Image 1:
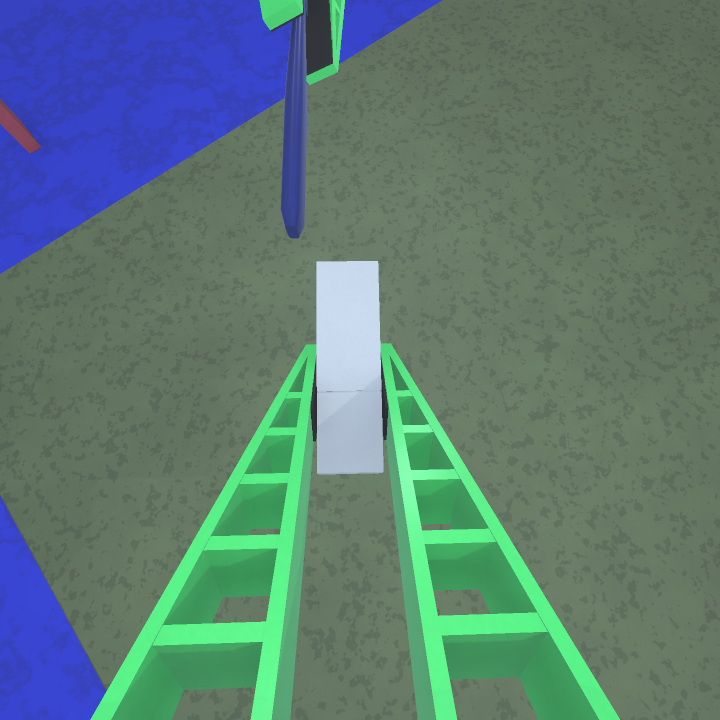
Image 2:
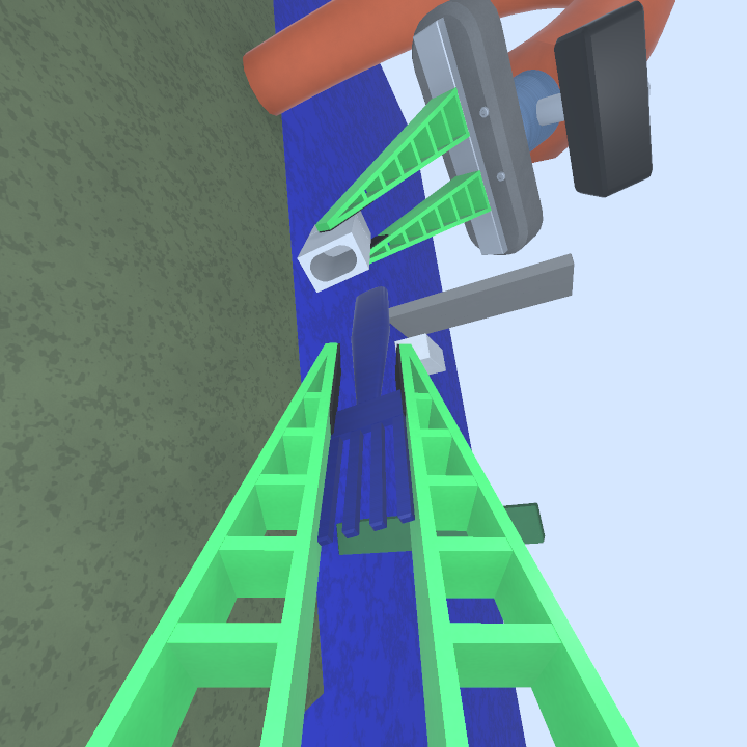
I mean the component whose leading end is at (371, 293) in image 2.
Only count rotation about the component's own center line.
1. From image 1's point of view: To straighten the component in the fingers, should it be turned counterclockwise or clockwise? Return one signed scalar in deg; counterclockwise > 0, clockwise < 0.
24.4
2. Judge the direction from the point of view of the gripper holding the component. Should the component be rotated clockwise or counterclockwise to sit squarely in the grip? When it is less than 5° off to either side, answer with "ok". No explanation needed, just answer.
Clockwise
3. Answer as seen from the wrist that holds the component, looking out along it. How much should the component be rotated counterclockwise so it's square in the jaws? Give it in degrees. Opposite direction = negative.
-24.4
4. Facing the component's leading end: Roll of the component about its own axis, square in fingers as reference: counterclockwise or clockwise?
Clockwise
